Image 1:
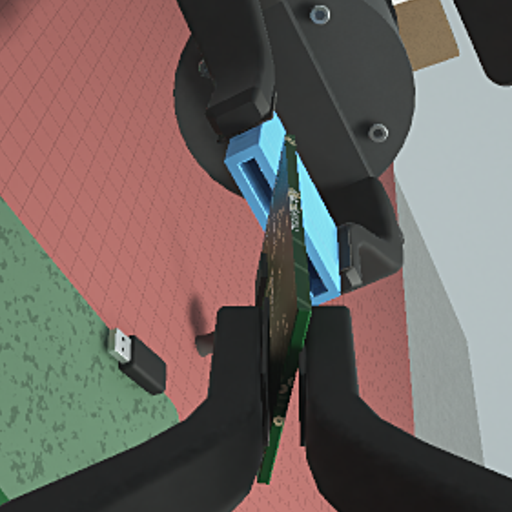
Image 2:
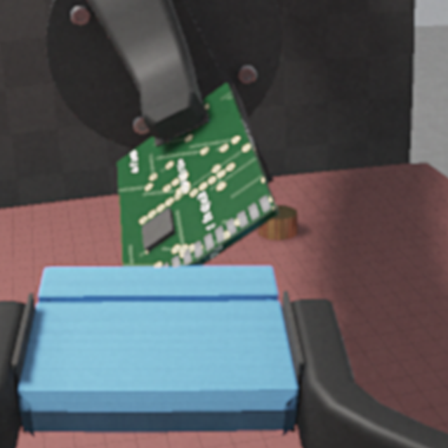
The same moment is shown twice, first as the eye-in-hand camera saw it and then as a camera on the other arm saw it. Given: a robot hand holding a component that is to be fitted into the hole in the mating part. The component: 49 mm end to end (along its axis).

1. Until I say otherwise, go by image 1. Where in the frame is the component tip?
[274, 209]
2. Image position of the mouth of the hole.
[284, 230]
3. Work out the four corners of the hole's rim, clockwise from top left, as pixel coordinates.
[238, 164], [253, 157], [326, 291], [313, 296]
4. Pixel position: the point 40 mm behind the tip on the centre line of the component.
[280, 357]
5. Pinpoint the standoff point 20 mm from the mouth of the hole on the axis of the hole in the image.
[280, 288]
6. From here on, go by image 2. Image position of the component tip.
[200, 262]
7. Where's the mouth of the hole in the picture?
[158, 286]
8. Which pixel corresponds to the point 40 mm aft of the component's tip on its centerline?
[177, 145]
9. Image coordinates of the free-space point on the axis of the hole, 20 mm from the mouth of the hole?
[159, 219]
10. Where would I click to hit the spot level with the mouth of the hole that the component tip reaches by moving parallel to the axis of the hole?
[201, 278]
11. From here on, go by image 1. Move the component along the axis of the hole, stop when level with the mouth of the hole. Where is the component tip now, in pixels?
[275, 198]
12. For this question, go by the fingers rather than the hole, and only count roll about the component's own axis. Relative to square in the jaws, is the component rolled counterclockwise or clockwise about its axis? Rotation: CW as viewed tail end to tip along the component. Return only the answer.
clockwise
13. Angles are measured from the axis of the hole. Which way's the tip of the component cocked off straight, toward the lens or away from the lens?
Toward
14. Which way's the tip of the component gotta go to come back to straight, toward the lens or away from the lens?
Away
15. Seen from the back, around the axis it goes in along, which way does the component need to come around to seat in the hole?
Counterclockwise
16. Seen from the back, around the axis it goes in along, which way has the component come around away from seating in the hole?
Clockwise
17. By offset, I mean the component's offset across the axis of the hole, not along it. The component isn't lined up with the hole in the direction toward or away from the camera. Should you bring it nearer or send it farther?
Farther
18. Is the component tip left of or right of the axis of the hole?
left
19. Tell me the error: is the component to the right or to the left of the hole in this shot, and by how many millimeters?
To the left, 2 millimeters
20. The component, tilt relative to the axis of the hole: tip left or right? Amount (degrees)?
left, 4°
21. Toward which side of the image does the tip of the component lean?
Left
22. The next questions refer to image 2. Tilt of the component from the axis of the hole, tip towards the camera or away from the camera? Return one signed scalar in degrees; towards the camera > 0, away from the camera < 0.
-2
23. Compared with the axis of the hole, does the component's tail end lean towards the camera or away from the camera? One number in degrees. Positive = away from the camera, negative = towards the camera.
-2
